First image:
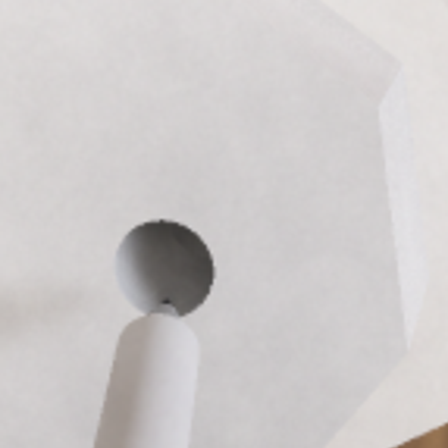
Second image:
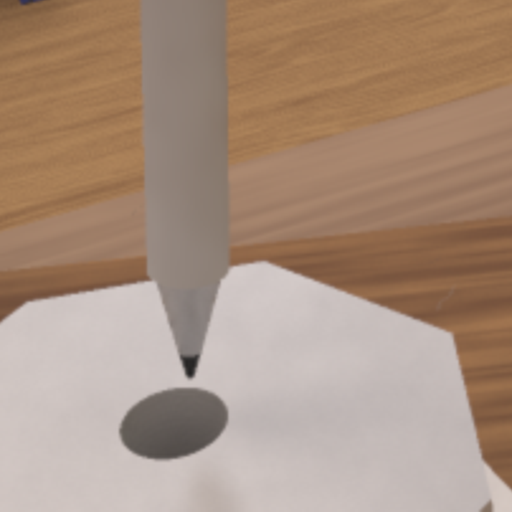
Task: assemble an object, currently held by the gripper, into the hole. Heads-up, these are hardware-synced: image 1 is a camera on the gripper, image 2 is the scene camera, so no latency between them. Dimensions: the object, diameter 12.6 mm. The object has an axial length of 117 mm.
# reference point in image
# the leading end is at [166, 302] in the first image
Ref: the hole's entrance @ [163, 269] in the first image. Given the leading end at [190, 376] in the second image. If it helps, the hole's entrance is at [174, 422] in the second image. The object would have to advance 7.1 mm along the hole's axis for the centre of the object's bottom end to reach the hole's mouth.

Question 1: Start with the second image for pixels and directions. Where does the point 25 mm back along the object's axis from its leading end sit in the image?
[187, 233]
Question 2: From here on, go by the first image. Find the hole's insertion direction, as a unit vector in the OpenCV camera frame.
[0.28, -0.26, 0.93]
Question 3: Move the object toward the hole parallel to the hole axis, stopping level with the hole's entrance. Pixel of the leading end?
[176, 290]
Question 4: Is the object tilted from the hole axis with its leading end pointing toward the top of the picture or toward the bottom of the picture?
up
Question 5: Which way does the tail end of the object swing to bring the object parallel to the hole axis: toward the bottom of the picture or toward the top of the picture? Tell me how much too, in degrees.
6° up
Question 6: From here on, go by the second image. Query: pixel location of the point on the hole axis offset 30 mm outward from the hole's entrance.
[144, 269]
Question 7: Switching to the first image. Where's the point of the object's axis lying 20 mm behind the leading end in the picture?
[157, 354]
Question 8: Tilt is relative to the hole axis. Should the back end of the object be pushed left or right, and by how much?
Left, 9°
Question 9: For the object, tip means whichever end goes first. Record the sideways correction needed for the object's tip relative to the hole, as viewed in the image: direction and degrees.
Right, 9°
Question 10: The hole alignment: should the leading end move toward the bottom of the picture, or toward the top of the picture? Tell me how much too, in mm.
3 mm up
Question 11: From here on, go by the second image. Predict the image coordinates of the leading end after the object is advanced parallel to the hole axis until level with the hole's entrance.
[196, 412]
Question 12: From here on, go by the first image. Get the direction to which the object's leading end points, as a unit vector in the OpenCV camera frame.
[0.12, -0.37, 0.92]
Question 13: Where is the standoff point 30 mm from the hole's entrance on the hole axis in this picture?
[118, 323]
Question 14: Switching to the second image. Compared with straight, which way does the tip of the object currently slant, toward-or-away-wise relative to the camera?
Toward the camera
